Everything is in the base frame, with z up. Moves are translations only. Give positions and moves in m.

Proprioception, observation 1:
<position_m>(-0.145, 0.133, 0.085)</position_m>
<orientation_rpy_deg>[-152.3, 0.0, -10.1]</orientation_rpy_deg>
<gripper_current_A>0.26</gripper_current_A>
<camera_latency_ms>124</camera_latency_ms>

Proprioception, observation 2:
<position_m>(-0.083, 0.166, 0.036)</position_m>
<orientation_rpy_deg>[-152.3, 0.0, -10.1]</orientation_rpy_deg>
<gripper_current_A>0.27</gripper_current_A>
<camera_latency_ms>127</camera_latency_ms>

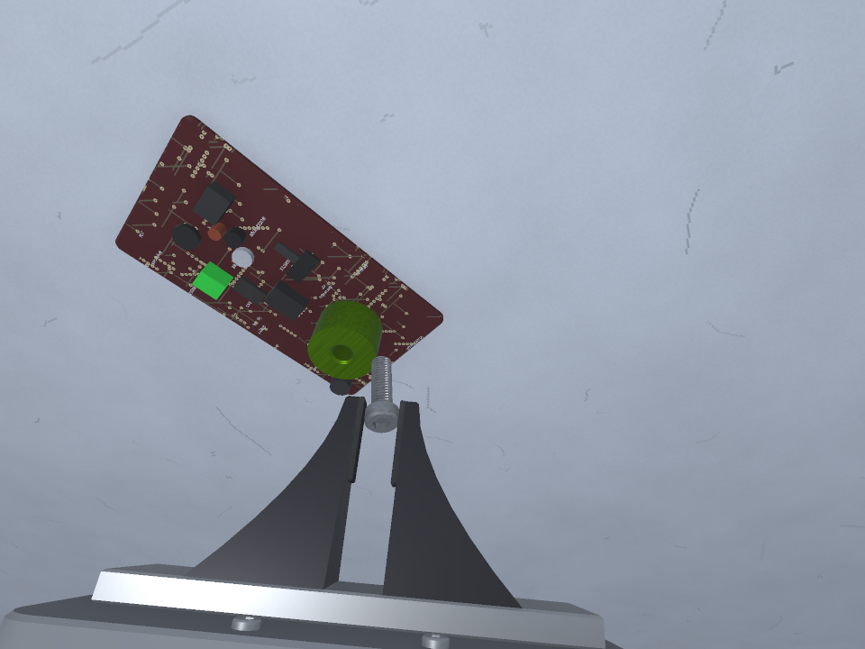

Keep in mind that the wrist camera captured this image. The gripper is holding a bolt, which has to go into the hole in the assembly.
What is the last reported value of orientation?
[-152.3, 0.0, -10.1]

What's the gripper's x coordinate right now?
-0.083 m

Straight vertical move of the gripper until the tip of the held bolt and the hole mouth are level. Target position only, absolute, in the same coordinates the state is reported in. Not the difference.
(-0.083, 0.166, 0.034)

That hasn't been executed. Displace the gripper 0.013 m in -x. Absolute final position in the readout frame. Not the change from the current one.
(-0.096, 0.166, 0.036)
